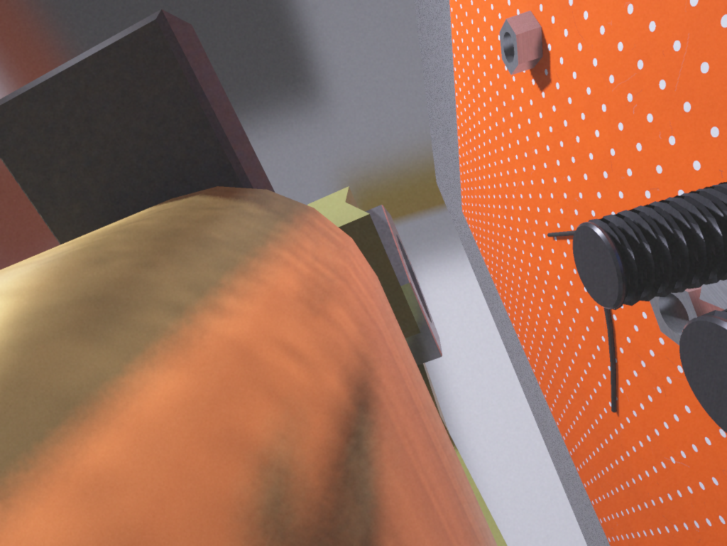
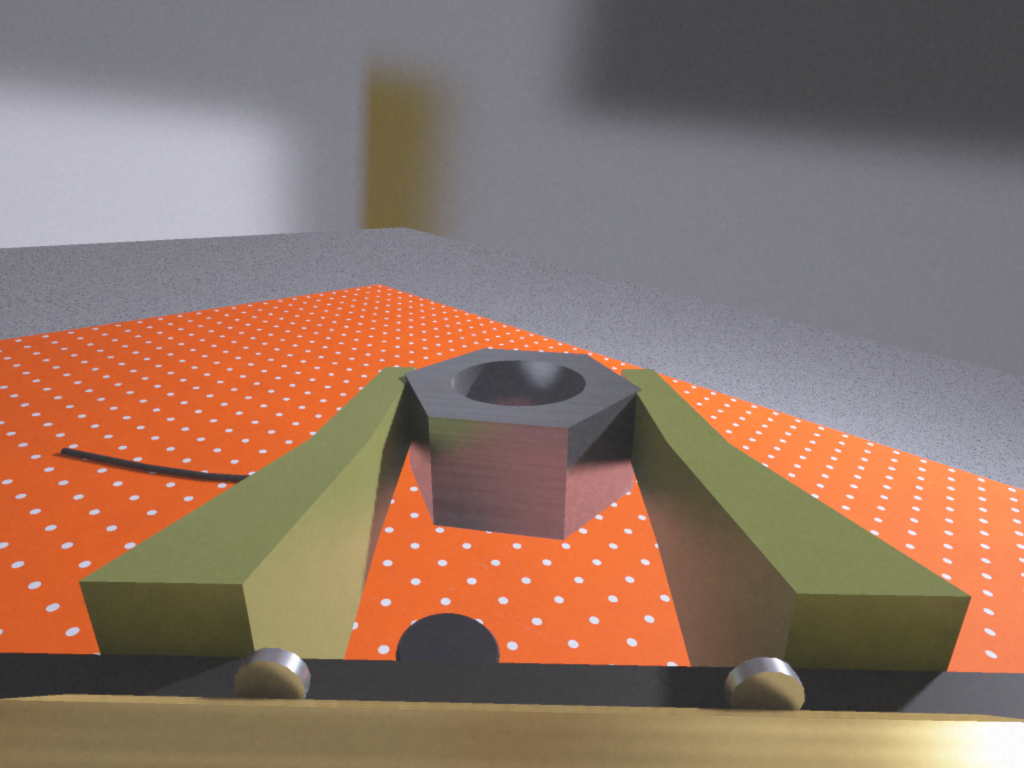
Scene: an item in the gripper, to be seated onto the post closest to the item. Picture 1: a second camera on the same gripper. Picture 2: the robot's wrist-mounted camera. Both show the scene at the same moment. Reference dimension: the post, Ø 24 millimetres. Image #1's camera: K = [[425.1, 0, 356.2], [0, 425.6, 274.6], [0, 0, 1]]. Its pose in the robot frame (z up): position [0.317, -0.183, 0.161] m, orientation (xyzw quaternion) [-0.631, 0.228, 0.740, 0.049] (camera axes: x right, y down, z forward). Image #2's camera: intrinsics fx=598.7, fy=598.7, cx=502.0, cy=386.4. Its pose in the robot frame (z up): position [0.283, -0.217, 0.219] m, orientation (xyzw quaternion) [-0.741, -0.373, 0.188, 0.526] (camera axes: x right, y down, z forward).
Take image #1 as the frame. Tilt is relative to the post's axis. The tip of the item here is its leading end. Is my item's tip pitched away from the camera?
No.
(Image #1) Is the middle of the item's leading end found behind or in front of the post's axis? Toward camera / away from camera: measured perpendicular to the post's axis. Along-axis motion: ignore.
In front
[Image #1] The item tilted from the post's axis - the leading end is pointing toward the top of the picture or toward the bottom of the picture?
Up
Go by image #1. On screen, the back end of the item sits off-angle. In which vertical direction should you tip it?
Up
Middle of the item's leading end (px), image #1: (414, 278)
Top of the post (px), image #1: (593, 266)
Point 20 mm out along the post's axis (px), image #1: (515, 287)
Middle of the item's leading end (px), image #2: (517, 478)
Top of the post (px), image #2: (448, 648)
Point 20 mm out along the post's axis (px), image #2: (456, 576)
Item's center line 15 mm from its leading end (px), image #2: (518, 407)
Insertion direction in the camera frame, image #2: [-0.11, 0.92, 0.38]
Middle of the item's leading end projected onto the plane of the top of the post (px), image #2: (493, 649)
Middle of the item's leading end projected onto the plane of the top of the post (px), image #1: (586, 229)
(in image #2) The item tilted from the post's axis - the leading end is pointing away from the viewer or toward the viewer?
Toward
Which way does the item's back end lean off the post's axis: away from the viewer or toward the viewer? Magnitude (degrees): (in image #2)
2° away
